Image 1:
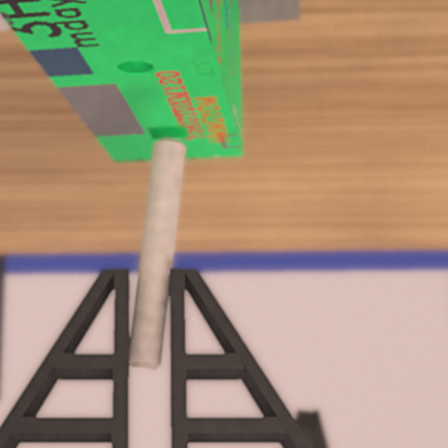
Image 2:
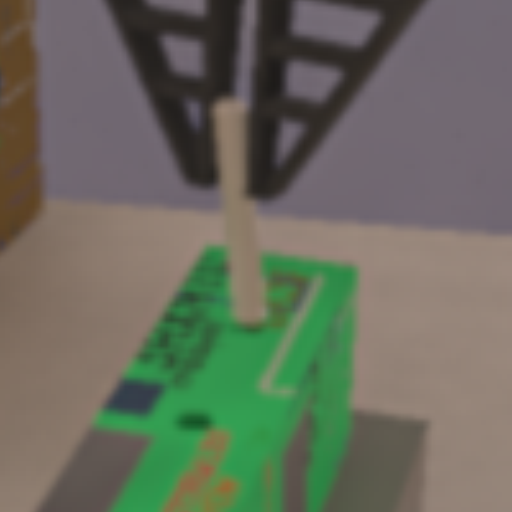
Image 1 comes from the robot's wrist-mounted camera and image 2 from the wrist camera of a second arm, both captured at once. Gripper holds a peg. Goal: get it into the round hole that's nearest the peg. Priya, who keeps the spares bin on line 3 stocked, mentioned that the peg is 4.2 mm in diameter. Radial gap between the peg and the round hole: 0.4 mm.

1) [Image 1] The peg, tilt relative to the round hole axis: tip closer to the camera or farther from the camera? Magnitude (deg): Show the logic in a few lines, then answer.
Tip at (170, 141)
20 mm back along its center line: (152, 293)
If it were straight, that would be at (171, 294)
The difference has a component of 0.0 px closer to the camera
At about 1.12 px/mm, that's 0.0 / 1.12 = 0.0 mm
Its back end leans asin(0.0 / 20) = 0° that way
=> 0 degrees

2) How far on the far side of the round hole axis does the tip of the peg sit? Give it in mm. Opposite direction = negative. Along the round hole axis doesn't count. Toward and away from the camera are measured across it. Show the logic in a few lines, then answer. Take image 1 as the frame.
Image 1: tip at (170, 141), round hole at (135, 68)
Image 2: tip at (250, 320), round hole at (195, 421)
Let g be the gap along the axis, d the offset away from image 1's camera, and s the offset to the right in image 1
s ≈ 4.7 mm
In image 1 it looks 9.3 mm out along the axis: 0.93 g + 0.37 d - 0.01 s = 9.3
In image 2 it looks 13.5 mm out along the axis: 0.87 g - 0.44 d - 0.21 s = 13.5
Solving: g = 13.0 mm, d = -7.3 mm
=> -7.3

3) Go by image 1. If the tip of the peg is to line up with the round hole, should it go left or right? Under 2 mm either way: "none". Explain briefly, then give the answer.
Tip at (170, 141), round hole at (135, 68)
Gap along the axis ≈ 12.9 mm
Pushed straight in, it lands at (169, 48)
Its miss has a component of 34.2 px right
Scale that way ≈ 7.28 px/mm
Offset = 34.2 / 7.28 = 4.7 mm
=> left

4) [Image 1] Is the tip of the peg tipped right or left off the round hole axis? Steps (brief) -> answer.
Tip at (170, 141)
20 mm back along its center line: (152, 293)
If it were straight, that would be at (171, 294)
The difference has a component of 18.8 px left
At about 8.01 px/mm, that's 18.8 / 8.01 = 2.3 mm
Its back end leans asin(2.3 / 20) = 7° that way, so its tip points right
=> right
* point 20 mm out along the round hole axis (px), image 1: (135, 206)
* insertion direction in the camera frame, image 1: [0.00, -0.97, 0.25]
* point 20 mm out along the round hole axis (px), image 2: (195, 285)
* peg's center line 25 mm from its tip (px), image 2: (232, 137)
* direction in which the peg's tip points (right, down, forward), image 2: [0.04, 0.82, 0.57]
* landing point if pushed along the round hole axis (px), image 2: (248, 405)

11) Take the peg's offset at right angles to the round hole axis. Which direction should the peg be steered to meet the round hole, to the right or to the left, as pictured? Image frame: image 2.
It should be steered to the left.

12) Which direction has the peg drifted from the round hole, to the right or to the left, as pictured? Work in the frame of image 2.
It has drifted to the right.
